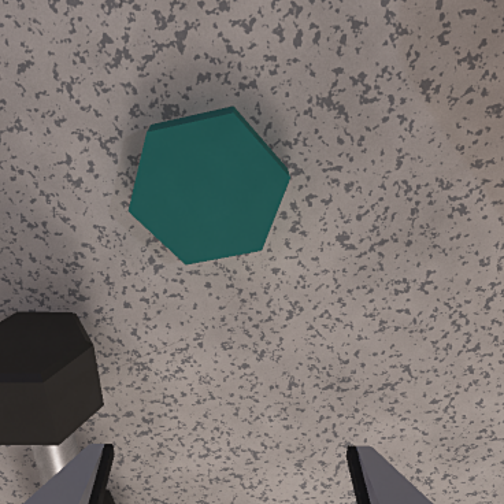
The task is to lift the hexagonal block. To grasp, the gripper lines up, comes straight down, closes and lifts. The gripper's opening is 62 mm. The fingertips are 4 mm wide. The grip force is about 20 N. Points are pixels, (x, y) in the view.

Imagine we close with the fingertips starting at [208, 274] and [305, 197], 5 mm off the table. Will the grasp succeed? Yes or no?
No
